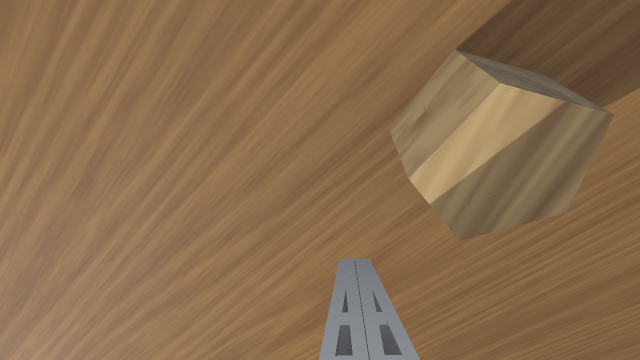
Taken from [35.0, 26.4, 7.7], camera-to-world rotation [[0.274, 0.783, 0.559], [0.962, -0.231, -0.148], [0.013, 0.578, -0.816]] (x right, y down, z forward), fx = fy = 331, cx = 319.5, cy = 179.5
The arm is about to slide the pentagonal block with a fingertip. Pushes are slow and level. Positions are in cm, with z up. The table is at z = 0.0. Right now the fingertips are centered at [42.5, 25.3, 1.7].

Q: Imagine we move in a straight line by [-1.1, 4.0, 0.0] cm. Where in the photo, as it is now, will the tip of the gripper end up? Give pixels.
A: [502, 216]

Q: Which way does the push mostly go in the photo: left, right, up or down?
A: right

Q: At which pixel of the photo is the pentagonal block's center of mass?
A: [483, 145]

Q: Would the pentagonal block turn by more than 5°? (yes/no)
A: yes
